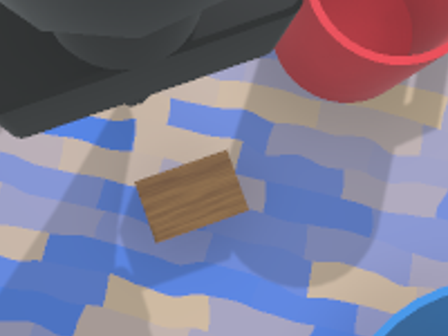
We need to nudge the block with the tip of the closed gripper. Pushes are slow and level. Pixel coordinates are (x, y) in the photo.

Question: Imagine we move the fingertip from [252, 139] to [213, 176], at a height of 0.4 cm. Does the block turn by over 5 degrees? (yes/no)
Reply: no
